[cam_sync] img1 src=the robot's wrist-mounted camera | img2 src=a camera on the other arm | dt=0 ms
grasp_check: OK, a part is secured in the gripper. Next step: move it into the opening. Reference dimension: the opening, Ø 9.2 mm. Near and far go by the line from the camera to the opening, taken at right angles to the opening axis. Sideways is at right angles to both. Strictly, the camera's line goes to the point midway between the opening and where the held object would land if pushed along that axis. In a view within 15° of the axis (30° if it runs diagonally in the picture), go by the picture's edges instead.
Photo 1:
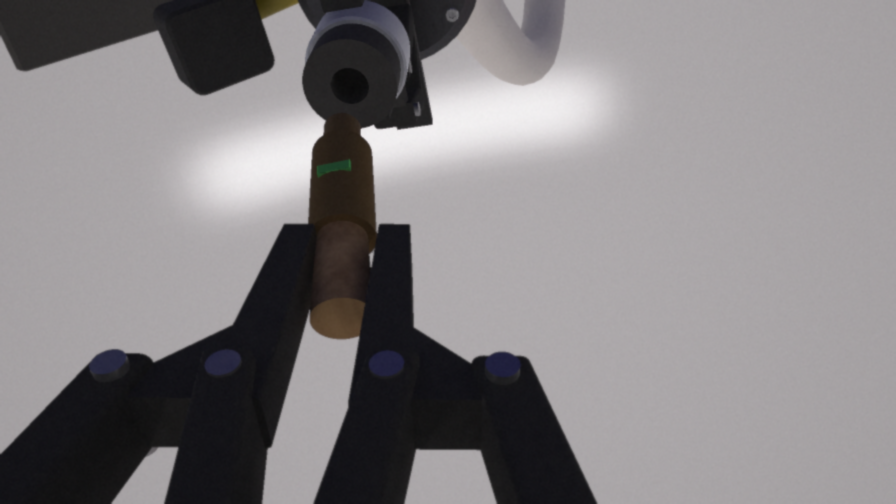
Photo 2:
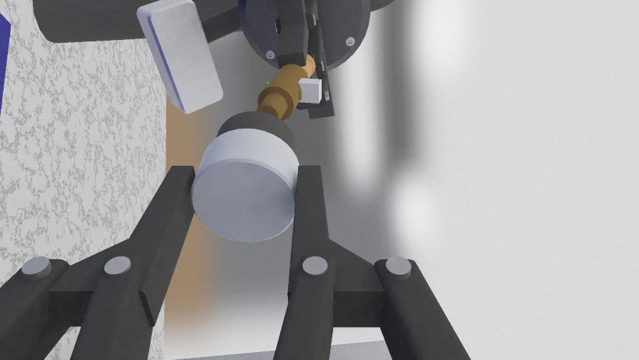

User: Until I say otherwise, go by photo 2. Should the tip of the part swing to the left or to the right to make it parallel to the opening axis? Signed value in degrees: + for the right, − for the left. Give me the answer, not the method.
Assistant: 11
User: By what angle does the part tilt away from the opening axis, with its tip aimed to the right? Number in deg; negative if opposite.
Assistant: -11
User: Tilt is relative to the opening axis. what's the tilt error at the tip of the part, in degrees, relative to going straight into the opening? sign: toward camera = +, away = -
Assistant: +3°
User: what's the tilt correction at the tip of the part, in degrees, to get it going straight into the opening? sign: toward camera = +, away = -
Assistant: -3°
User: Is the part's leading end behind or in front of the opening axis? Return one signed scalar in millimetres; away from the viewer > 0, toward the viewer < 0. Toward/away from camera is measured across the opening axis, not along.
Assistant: 0
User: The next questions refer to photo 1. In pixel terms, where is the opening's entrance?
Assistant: (349, 86)
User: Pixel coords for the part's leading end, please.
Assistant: (342, 126)
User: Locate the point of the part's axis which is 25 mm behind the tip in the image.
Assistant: (342, 201)
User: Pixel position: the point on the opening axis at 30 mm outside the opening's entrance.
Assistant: (330, 144)
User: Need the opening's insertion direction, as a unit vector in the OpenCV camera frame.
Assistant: [0.02, -0.59, 0.81]
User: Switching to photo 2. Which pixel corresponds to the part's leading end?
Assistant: (267, 115)
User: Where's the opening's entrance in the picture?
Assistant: (256, 147)
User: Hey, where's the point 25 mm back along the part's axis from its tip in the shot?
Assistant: (286, 89)
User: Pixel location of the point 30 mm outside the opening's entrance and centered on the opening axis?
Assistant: (267, 99)
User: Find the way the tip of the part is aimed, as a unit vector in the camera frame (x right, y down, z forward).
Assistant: [-0.18, 0.49, -0.85]
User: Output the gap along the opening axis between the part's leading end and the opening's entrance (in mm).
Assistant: 20
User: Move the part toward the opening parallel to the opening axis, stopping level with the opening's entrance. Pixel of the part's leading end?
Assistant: (260, 149)
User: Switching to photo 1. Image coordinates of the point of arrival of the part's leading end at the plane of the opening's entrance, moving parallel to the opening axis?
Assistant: (354, 89)
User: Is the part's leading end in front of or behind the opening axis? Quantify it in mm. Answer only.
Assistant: 1 mm behind
